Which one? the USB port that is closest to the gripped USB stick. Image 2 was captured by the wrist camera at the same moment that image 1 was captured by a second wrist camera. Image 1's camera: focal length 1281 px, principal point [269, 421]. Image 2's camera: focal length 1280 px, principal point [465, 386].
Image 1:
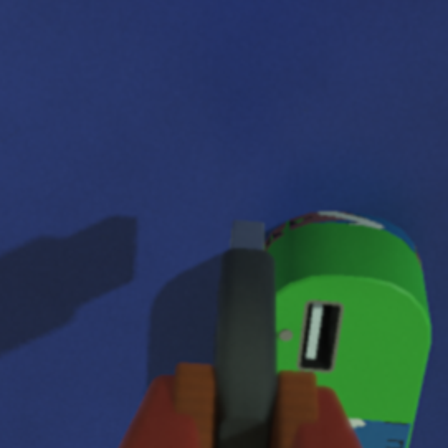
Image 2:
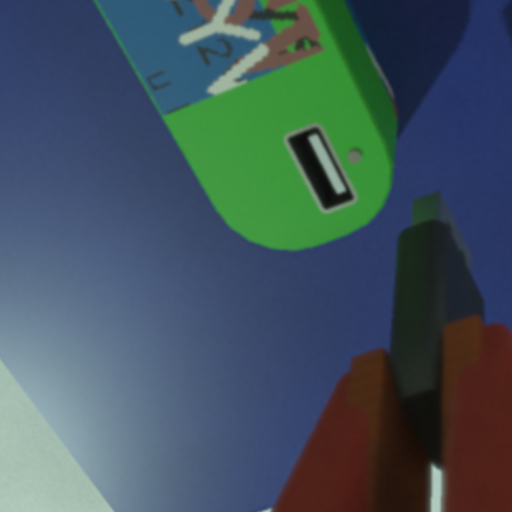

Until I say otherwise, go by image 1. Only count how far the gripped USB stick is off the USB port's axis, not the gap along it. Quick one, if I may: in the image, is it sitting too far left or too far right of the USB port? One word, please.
left
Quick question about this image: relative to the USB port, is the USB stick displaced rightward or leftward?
It's displaced leftward.
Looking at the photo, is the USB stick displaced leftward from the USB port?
Yes
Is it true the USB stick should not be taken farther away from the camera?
No
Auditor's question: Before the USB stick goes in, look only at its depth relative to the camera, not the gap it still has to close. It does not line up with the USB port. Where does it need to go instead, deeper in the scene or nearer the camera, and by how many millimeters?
Deeper in the scene, 15.8 mm
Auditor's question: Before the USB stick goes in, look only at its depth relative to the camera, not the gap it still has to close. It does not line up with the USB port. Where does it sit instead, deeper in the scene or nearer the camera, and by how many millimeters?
Nearer the camera, 15.8 mm
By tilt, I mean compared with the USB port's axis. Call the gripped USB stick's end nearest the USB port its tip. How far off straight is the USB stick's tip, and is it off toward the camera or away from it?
2.0°, away from the camera
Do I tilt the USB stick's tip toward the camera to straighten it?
Yes.
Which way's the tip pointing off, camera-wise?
Away from the camera.
